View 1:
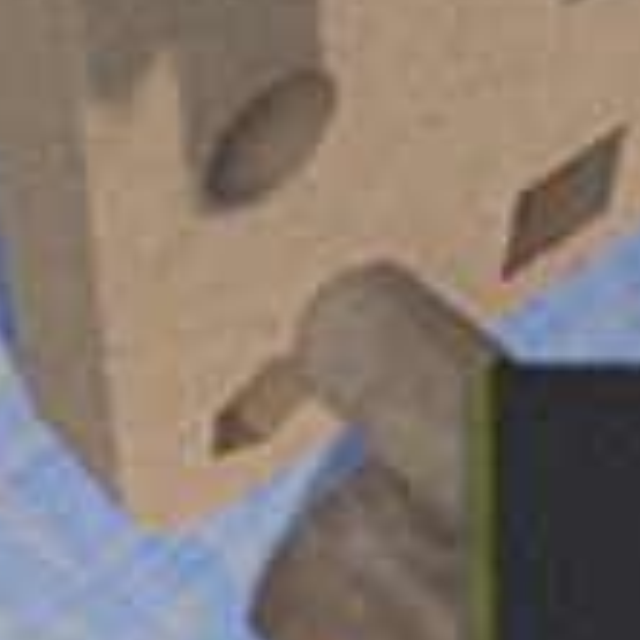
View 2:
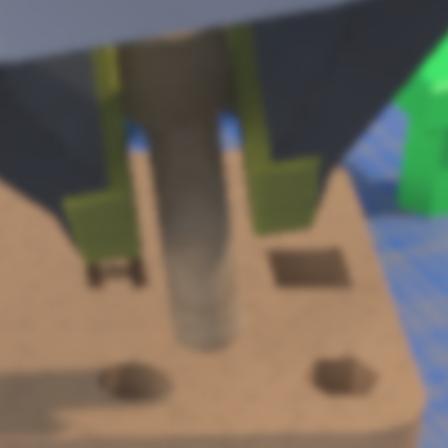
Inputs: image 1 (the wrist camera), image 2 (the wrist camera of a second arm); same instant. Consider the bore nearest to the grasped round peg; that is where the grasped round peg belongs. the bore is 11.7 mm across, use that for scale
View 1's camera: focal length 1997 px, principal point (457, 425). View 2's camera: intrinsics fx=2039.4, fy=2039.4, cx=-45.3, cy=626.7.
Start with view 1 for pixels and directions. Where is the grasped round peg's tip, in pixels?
(341, 319)
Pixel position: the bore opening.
(273, 138)
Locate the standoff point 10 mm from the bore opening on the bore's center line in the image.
(367, 230)
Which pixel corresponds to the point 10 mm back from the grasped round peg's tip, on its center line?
(434, 394)
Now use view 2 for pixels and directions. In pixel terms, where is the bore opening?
(134, 381)
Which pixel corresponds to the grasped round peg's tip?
(210, 337)
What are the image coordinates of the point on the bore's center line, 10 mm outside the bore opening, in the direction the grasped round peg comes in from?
(137, 329)
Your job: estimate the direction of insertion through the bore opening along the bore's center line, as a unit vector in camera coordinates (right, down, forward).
[0.01, 0.75, 0.66]
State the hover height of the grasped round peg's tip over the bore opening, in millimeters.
8.5 mm
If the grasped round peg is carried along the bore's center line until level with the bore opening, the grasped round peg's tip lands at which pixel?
(206, 381)
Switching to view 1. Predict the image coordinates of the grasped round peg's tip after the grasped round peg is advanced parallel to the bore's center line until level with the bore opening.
(266, 243)
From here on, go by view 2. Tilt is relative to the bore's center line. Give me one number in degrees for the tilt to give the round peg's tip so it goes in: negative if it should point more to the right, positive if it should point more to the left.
+11°
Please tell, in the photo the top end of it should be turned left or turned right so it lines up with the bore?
right
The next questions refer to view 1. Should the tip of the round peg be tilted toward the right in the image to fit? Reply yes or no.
yes
